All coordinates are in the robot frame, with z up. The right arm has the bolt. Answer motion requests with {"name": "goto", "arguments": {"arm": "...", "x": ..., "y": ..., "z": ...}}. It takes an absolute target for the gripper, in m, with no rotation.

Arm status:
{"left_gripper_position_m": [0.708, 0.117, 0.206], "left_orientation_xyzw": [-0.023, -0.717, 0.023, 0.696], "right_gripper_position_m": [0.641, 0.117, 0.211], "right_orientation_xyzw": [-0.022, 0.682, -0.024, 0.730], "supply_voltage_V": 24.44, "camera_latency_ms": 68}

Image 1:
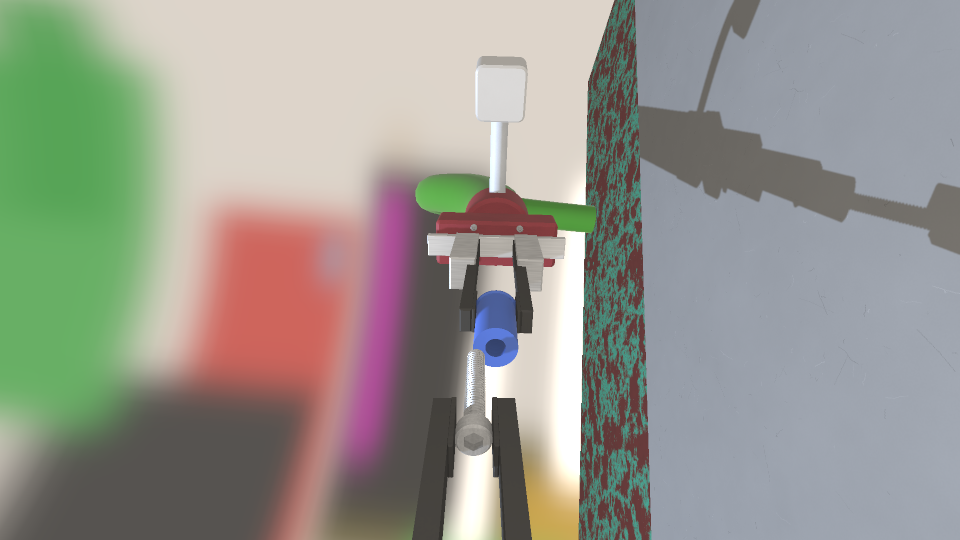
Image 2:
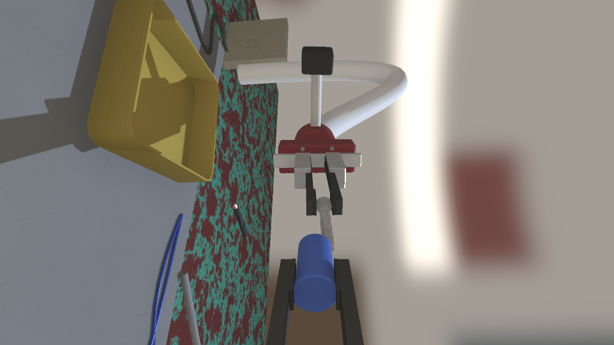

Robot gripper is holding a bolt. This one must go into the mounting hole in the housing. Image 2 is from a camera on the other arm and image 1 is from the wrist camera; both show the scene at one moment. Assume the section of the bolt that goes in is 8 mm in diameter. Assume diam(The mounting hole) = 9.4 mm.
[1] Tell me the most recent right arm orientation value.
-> [-0.022, 0.682, -0.024, 0.730]
